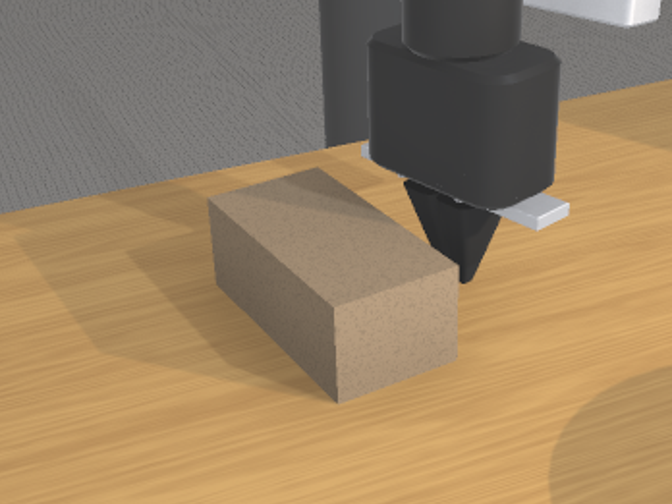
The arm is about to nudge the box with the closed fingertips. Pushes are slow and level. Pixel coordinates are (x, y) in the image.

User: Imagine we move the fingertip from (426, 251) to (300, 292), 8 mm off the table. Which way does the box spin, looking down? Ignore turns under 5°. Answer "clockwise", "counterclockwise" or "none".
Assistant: counterclockwise

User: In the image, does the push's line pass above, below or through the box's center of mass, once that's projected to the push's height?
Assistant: Above it

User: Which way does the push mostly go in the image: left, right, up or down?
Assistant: left
